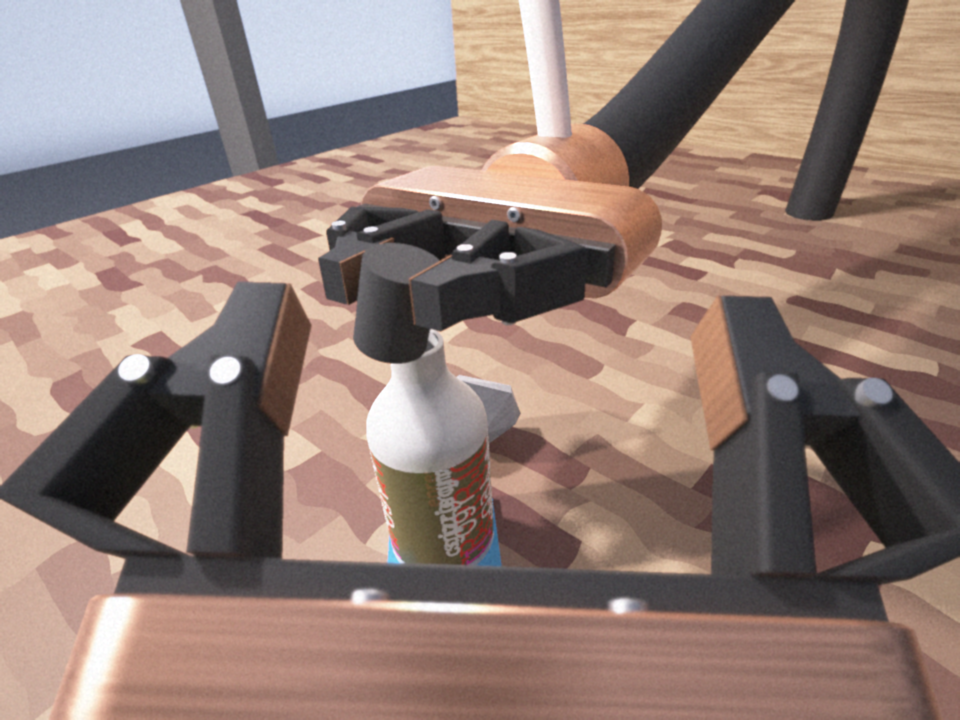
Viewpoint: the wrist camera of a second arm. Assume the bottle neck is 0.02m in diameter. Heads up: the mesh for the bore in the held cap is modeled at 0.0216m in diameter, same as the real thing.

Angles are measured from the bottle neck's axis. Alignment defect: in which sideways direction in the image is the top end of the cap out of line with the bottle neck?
Right
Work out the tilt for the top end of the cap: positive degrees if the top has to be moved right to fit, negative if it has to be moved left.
-16°
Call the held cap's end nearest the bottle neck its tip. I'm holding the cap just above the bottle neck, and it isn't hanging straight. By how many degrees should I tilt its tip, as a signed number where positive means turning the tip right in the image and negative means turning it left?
16°
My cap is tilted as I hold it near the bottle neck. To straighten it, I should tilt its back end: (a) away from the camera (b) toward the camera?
a
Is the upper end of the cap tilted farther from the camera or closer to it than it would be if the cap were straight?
closer
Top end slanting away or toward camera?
toward
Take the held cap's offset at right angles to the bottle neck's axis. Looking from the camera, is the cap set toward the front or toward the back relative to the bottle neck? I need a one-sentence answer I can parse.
It is set toward the front.
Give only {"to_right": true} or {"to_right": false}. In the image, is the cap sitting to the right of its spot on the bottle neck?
{"to_right": false}
